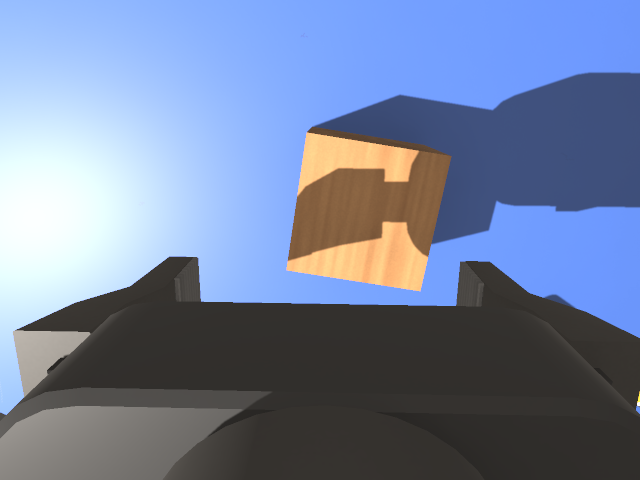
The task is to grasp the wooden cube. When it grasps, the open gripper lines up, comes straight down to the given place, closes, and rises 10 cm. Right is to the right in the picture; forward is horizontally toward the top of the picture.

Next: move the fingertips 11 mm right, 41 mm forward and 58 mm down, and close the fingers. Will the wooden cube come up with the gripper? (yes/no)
yes
